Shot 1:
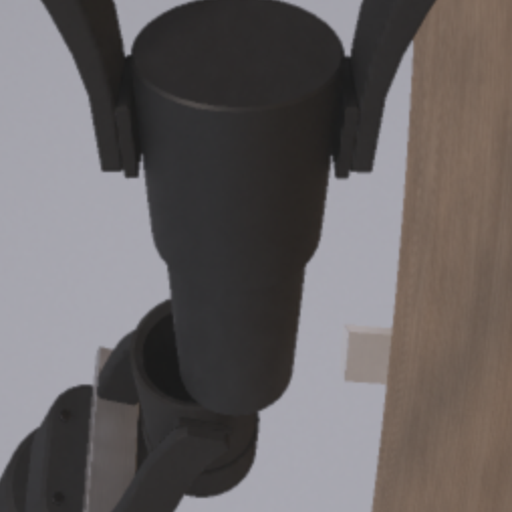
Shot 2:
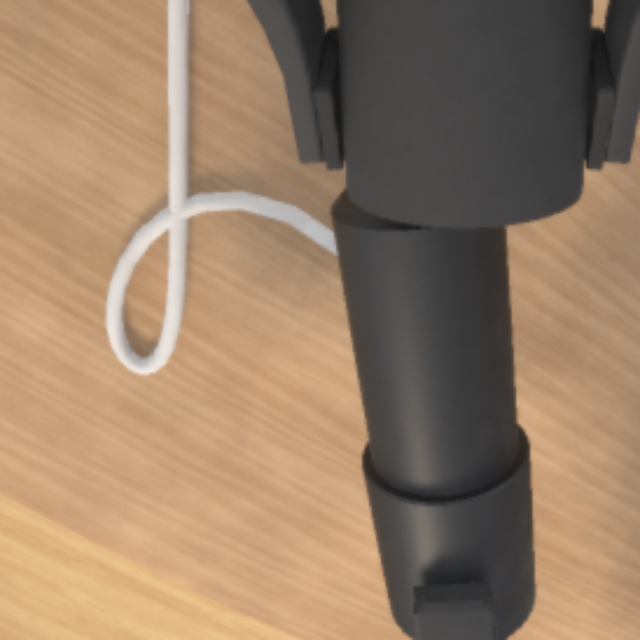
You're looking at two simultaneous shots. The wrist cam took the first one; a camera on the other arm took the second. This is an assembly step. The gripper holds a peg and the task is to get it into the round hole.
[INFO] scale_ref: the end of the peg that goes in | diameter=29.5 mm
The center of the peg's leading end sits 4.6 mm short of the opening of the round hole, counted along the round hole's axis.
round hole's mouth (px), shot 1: (195, 349)
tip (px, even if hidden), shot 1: (236, 369)
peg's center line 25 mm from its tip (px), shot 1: (236, 312)
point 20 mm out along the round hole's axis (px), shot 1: (193, 310)
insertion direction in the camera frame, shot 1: [-0.04, 0.45, 0.89]
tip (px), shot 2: (415, 186)
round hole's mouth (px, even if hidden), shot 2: (464, 182)
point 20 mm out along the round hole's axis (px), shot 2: (464, 297)
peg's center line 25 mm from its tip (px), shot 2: (430, 317)
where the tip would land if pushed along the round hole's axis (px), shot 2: (414, 160)
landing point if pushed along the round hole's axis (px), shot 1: (236, 377)
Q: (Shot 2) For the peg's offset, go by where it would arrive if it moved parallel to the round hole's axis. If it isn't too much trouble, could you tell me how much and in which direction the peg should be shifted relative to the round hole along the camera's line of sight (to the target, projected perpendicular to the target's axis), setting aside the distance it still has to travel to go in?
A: 11 mm toward the camera
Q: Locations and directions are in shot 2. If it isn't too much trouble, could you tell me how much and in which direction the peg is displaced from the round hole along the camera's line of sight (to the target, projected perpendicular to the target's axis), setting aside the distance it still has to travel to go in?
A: 11 mm away from the camera
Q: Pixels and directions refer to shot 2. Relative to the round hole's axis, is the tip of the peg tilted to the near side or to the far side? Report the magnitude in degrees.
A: 1° to the far side
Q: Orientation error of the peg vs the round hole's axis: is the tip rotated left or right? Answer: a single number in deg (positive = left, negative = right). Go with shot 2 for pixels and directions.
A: 5
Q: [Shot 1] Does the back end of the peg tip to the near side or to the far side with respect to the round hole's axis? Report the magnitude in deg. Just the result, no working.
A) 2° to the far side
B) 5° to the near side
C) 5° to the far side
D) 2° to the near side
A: C
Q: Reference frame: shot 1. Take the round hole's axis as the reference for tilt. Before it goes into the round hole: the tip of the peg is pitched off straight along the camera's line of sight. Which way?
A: Toward the lens
